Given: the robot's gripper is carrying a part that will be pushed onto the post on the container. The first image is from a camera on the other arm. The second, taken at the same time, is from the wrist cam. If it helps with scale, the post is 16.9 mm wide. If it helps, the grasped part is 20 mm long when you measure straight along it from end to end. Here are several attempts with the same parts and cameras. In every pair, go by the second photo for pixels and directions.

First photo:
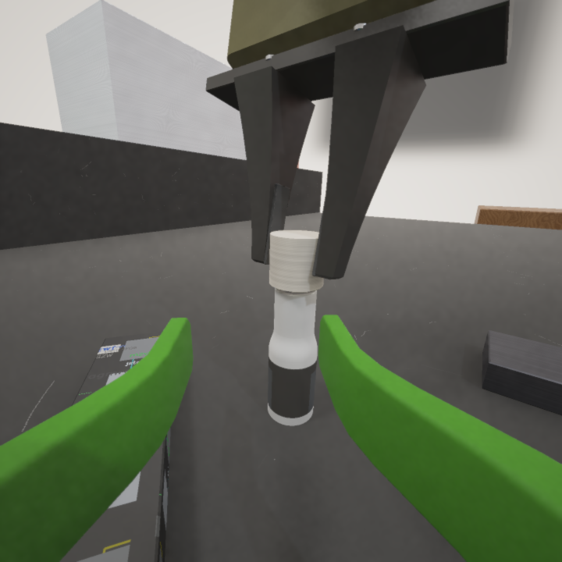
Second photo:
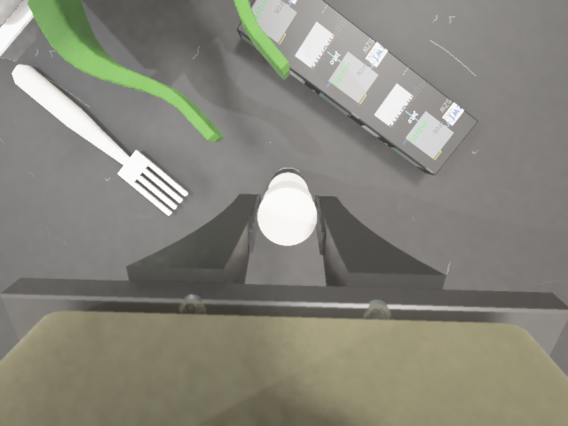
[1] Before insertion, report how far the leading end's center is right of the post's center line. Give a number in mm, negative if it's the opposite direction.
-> 0.0
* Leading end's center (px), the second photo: (287,205)
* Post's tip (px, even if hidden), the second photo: (287,205)

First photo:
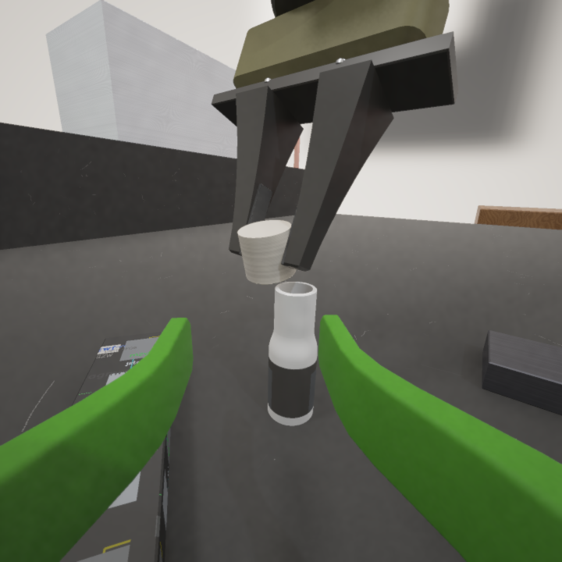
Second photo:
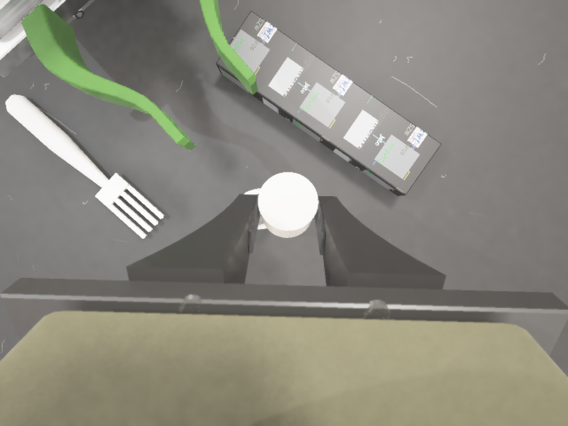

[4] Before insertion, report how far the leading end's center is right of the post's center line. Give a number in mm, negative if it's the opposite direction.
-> 13.7
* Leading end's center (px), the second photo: (287,212)
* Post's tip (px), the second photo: (255,209)
